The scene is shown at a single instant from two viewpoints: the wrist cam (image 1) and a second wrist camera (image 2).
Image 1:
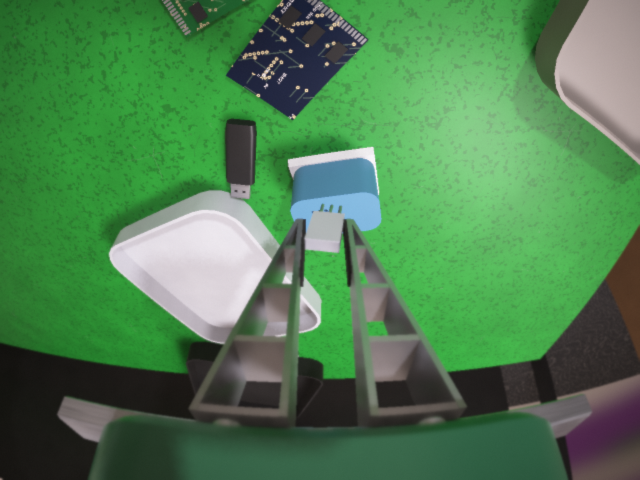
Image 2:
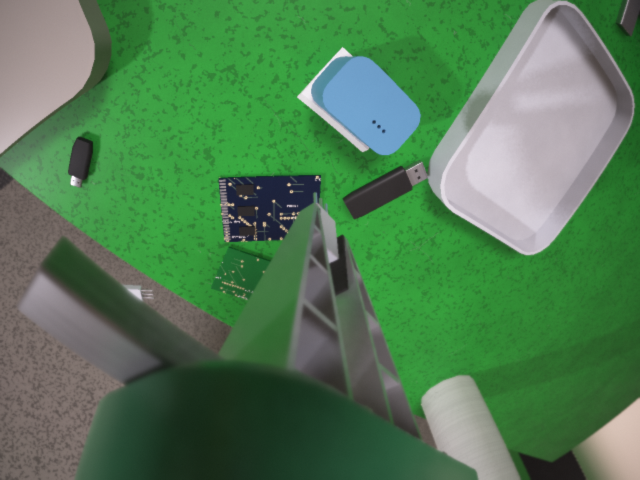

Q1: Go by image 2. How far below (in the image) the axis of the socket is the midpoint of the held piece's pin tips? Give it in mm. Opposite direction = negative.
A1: +20.6
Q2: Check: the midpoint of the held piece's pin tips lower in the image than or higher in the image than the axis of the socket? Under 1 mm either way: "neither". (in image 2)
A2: Lower
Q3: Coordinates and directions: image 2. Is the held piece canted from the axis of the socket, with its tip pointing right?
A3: Yes
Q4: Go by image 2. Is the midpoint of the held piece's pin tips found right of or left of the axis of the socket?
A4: Left
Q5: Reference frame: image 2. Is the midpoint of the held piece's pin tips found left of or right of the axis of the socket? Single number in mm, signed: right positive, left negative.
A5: -36.3
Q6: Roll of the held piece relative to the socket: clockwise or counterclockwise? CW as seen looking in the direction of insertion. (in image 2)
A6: Clockwise
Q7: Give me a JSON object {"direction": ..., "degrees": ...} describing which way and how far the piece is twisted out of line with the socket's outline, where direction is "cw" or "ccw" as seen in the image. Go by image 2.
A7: {"direction": "cw", "degrees": 11.6}
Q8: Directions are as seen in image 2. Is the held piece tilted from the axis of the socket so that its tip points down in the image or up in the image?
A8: Up
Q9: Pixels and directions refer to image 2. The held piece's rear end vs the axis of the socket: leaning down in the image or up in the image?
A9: Down
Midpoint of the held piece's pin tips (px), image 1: (331, 205)
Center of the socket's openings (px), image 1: (319, 211)
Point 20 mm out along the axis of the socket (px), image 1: (318, 240)
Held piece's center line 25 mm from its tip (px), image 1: (322, 241)
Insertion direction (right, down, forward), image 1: [0.01, -0.79, 0.61]
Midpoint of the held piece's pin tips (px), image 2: (320, 199)
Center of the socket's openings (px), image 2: (379, 126)
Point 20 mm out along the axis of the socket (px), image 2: (395, 136)
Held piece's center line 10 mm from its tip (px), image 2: (321, 216)
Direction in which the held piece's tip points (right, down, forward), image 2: [-0.04, -0.73, 0.69]
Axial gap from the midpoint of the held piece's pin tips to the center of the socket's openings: 34.7 mm
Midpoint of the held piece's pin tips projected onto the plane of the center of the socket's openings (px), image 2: (305, 171)
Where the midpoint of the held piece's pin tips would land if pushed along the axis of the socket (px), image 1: (331, 151)
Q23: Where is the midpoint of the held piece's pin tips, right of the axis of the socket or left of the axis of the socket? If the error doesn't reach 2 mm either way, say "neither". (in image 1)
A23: Right
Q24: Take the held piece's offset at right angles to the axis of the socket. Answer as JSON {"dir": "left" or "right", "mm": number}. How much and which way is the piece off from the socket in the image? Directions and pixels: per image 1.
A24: {"dir": "right", "mm": 5.6}
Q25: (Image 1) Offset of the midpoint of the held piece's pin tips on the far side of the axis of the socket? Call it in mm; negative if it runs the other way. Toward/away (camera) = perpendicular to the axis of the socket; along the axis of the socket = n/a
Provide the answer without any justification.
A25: -41.3
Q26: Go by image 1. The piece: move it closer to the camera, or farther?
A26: Farther
